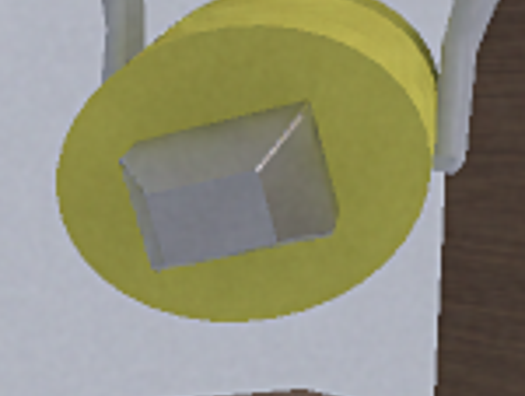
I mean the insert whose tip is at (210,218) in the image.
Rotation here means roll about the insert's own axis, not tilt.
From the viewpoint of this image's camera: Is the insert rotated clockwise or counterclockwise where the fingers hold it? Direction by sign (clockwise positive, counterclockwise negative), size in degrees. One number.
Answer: -16

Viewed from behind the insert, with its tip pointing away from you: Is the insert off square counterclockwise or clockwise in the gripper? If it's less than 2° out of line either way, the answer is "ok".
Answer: clockwise
